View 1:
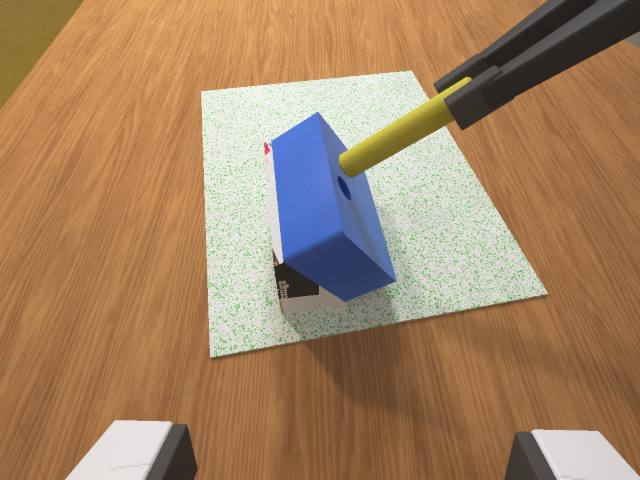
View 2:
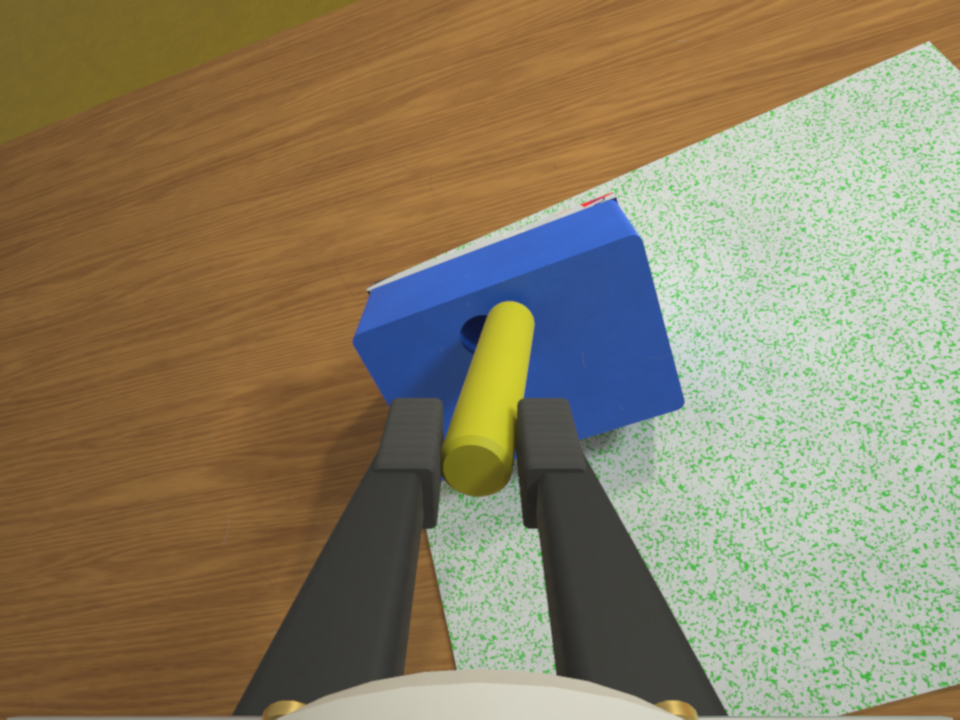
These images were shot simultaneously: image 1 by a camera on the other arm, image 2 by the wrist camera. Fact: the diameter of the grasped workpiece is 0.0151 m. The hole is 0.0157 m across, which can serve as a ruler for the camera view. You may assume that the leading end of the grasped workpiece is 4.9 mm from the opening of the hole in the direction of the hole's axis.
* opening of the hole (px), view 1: (344, 188)
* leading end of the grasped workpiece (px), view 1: (345, 167)
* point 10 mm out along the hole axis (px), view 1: (359, 180)
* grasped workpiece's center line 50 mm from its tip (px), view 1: (423, 120)
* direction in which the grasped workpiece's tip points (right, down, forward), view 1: [-0.77, 0.37, 0.52]
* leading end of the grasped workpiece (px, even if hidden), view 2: (510, 322)
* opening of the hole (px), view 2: (483, 336)
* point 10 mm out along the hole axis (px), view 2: (483, 351)
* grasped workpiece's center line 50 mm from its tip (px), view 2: (491, 401)
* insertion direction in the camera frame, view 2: [0.00, -0.52, 0.85]
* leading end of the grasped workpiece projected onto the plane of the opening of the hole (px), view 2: (510, 315)
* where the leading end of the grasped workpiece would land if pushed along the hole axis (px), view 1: (338, 171)
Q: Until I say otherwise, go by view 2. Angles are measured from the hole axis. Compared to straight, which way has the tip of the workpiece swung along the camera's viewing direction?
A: Away from the camera
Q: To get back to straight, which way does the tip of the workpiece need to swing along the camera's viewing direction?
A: Toward the camera
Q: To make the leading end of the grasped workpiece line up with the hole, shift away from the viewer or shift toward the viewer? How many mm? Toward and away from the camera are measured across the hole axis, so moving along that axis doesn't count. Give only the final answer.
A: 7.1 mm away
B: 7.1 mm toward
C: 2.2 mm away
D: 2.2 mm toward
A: A
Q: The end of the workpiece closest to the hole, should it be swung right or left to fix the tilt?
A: It should be swung left.
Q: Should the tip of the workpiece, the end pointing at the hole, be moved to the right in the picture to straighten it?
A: No
